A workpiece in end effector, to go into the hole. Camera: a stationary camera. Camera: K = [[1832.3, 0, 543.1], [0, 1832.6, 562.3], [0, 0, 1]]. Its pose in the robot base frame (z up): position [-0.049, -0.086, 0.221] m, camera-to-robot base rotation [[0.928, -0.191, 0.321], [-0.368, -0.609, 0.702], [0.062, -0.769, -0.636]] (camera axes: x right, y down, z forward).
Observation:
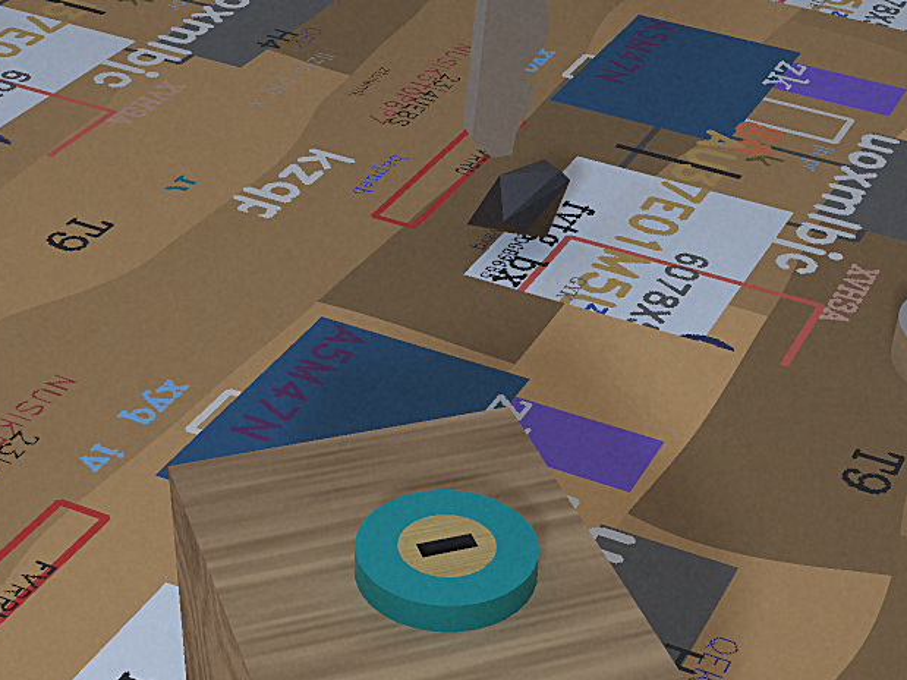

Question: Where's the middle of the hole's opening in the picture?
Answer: (447, 545)

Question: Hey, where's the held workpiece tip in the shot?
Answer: (497, 149)

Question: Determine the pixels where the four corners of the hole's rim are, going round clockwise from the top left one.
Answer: (415, 544), (470, 533), (478, 546), (422, 557)

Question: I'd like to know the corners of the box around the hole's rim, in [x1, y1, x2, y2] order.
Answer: [415, 533, 478, 557]

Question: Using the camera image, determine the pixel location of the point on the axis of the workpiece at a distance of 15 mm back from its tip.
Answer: (511, 33)

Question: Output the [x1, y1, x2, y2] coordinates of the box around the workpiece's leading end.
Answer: [483, 140, 511, 157]

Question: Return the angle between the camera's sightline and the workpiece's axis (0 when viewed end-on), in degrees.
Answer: 55°

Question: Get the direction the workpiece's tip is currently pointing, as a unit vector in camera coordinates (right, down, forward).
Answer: [-0.12, 0.66, 0.74]

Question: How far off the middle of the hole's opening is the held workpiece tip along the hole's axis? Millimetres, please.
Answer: 66.8 mm

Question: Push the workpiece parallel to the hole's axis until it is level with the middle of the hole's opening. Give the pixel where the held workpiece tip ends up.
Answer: (475, 594)

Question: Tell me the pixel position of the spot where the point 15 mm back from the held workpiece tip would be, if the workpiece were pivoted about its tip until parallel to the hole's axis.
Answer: (504, 23)

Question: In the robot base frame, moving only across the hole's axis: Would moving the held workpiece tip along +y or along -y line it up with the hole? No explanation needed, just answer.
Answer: +y

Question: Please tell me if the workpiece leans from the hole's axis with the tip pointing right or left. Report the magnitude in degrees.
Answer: Left, 3°

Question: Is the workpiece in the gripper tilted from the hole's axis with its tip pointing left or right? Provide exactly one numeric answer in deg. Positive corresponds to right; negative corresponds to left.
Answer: -3

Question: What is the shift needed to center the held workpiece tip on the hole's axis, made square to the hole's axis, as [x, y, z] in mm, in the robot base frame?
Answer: [-0.2, 11.1, 0.0]

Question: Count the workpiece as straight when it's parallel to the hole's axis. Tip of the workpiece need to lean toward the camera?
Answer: Yes

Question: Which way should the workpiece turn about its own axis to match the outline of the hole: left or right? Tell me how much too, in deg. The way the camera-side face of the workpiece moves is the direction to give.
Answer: Left, 3°

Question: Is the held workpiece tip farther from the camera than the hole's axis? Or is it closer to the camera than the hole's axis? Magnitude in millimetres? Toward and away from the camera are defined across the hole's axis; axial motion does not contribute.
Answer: Closer, 10.3 mm

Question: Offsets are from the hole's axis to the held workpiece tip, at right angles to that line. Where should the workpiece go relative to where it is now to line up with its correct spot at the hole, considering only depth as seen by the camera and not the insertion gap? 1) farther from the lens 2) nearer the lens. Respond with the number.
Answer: 1

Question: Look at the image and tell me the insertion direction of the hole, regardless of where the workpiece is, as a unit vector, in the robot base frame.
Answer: [0.00, 0.00, -1.00]

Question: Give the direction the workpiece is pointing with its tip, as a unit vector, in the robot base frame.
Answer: [0.00, 0.16, -0.99]
